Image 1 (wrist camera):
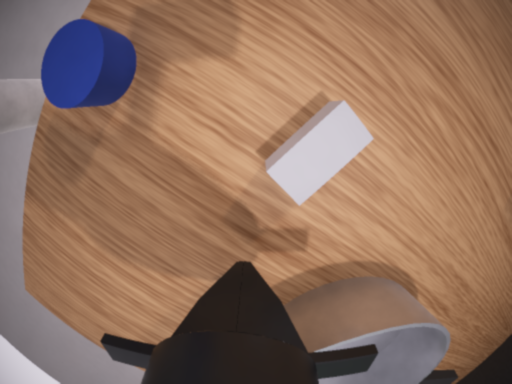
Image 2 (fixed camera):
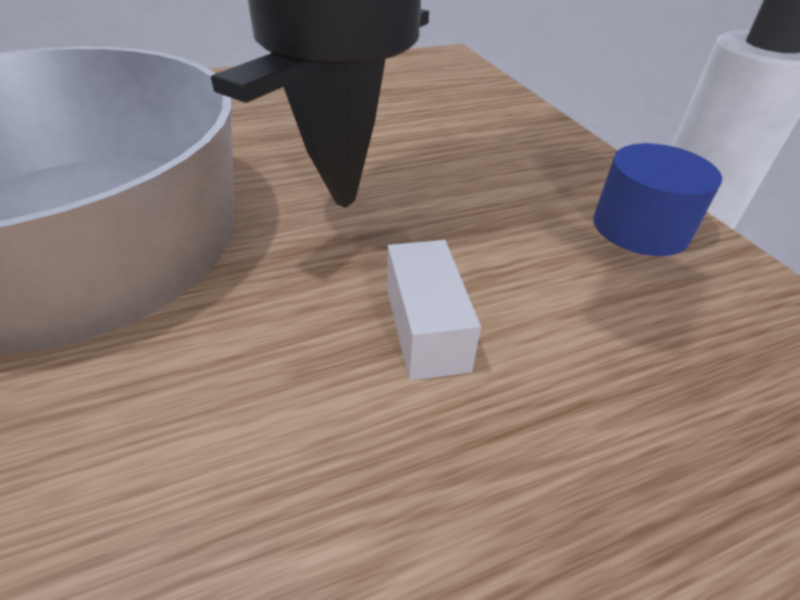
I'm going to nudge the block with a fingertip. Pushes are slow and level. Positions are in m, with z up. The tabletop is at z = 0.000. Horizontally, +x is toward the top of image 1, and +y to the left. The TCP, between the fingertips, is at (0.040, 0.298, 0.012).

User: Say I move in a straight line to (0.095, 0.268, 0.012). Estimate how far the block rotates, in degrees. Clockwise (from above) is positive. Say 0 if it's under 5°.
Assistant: 0
